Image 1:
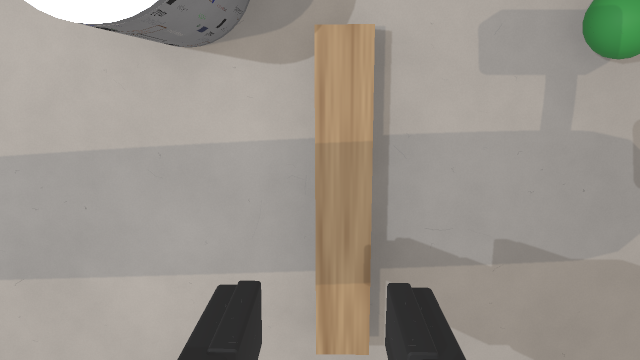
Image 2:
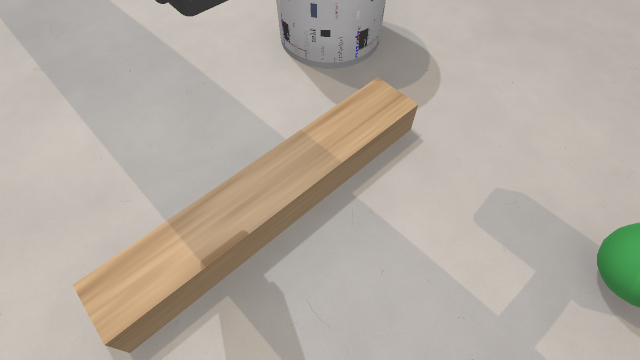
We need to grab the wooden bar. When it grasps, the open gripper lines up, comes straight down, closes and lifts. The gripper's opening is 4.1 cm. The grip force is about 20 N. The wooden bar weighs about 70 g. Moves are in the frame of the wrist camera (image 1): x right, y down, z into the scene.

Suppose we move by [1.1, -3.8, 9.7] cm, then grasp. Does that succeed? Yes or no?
No

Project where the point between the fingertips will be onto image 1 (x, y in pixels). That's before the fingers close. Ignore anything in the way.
[343, 192]

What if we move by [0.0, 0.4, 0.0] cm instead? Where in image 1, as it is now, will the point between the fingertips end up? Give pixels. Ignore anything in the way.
[323, 325]

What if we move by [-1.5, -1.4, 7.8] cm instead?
[292, 241]

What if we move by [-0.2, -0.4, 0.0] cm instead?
[317, 301]

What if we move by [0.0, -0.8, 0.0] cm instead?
[323, 289]

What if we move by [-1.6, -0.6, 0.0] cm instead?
[275, 294]

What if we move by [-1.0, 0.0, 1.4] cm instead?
[296, 303]
